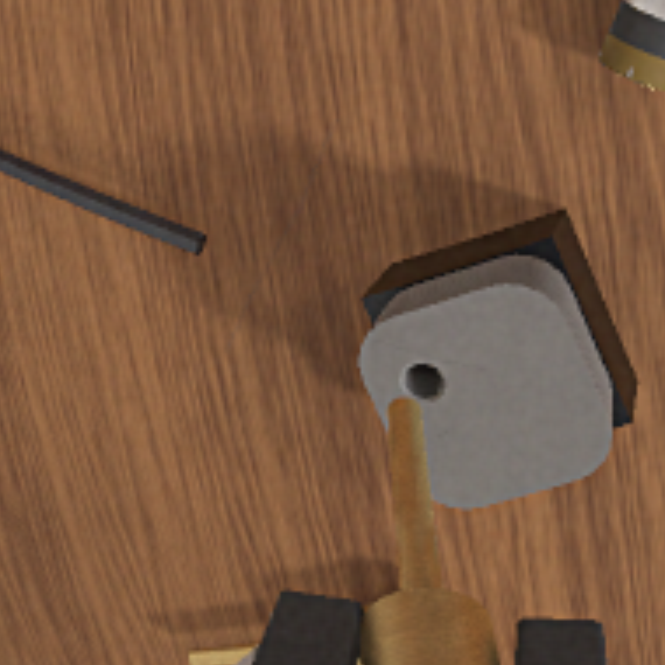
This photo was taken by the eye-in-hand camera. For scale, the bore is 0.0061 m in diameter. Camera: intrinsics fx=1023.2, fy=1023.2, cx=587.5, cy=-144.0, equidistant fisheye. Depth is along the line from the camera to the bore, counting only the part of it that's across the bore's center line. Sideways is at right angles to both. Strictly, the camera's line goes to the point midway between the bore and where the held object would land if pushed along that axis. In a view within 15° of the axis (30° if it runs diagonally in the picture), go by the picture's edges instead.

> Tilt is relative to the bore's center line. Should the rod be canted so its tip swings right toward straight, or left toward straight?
Right
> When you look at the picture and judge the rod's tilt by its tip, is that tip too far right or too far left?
The tip is too far left.
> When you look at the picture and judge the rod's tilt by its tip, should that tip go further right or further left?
The tip should go further right.
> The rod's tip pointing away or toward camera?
toward
